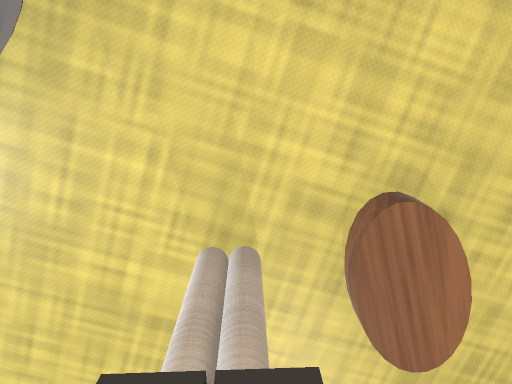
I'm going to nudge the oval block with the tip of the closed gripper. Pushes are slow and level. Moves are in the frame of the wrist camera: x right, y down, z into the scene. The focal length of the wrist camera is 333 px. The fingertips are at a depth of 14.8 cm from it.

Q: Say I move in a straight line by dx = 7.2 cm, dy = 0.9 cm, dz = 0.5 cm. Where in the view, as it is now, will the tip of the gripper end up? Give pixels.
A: (386, 282)

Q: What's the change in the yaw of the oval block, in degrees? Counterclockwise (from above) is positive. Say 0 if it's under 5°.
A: 0

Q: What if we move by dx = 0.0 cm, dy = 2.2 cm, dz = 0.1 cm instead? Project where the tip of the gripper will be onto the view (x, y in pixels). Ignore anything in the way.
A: (229, 313)
